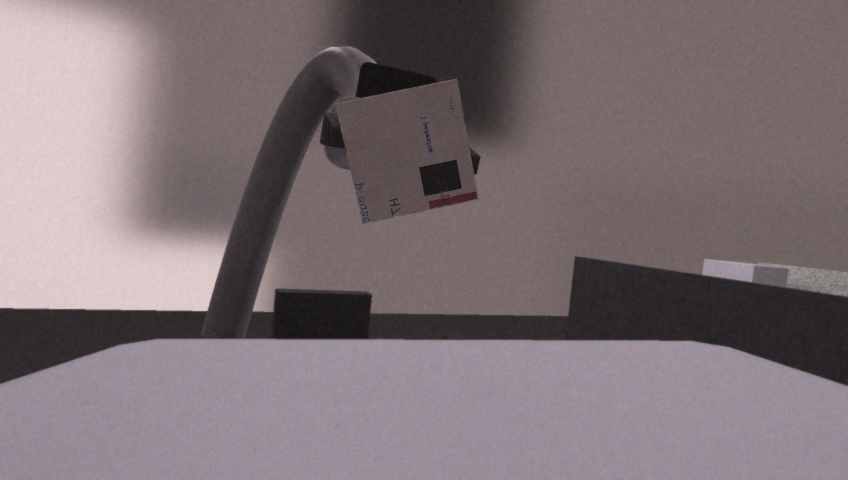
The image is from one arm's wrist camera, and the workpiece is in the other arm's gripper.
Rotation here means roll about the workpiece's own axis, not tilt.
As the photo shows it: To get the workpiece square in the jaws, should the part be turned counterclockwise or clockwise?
clockwise
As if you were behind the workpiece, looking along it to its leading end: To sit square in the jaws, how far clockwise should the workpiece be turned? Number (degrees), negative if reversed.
-23
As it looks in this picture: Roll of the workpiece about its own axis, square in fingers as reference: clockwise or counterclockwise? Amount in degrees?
counterclockwise, 23°
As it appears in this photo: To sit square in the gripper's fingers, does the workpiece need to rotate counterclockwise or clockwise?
clockwise
